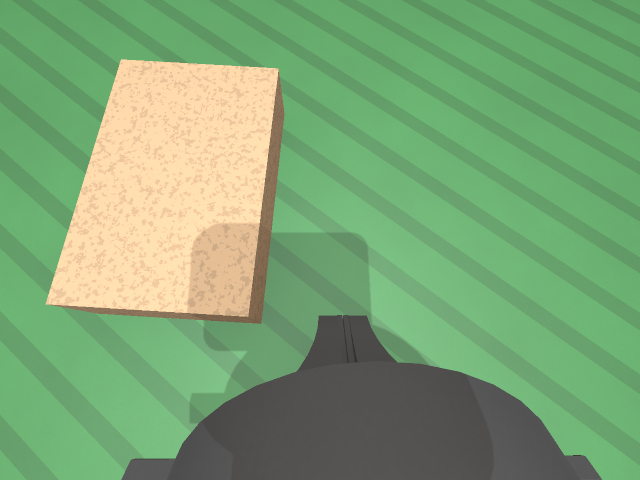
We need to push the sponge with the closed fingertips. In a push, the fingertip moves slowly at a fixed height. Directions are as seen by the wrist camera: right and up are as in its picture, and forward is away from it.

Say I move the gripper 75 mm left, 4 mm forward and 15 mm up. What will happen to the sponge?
It slides, and turns clockwise by about 35° (seen from above).
